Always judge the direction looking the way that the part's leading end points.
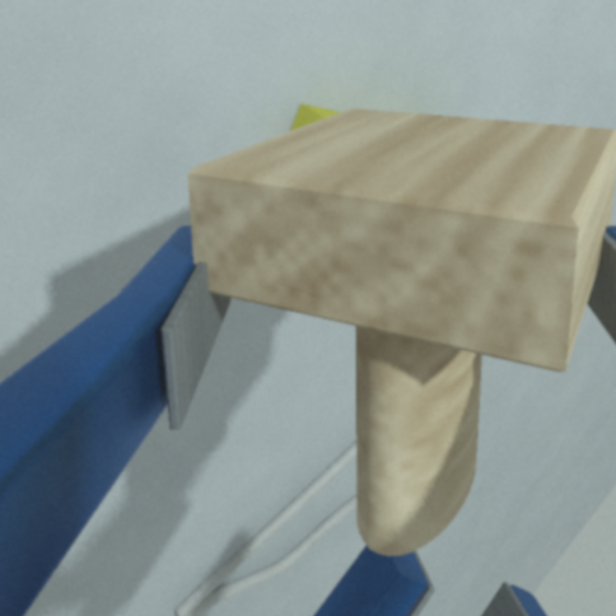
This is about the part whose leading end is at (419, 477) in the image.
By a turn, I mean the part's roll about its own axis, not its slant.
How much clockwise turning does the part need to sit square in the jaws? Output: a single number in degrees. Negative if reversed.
-25
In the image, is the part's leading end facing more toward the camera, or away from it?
away
